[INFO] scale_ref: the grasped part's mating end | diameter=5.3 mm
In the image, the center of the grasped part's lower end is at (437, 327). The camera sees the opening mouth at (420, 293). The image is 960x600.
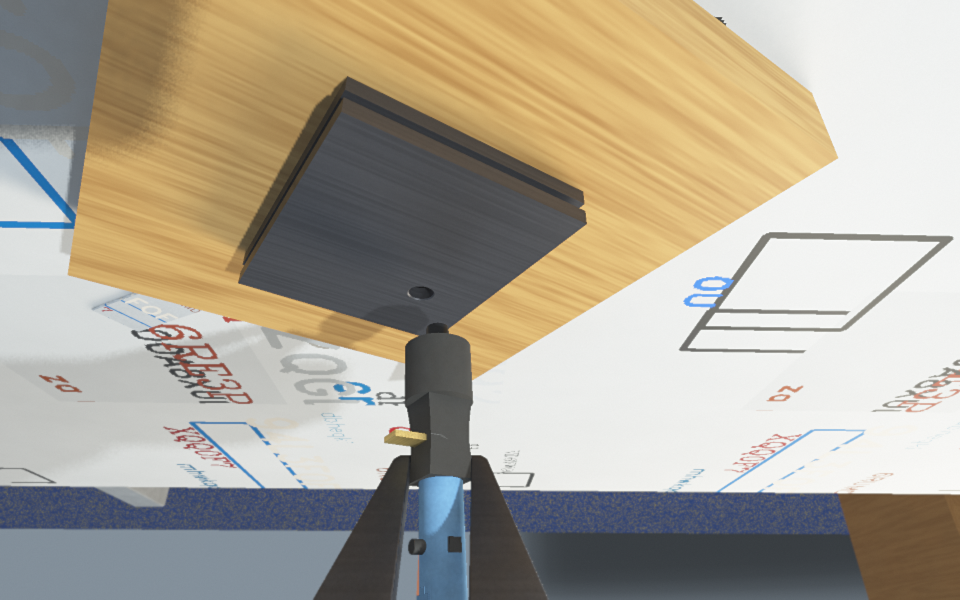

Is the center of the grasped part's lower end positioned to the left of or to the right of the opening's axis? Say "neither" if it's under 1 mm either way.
Right
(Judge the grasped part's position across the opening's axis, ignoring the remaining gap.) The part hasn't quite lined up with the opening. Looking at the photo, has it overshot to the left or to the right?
It has overshot to the right.
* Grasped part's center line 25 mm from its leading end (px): (439, 430)
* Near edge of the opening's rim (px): (421, 287)
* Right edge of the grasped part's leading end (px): (448, 327)
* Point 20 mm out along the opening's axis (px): (416, 368)
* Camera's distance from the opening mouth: 14.9 cm
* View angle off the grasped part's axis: 62°
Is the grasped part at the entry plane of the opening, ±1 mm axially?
No
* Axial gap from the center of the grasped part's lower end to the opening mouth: 0.010 m
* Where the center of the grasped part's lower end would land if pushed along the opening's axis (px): (438, 293)
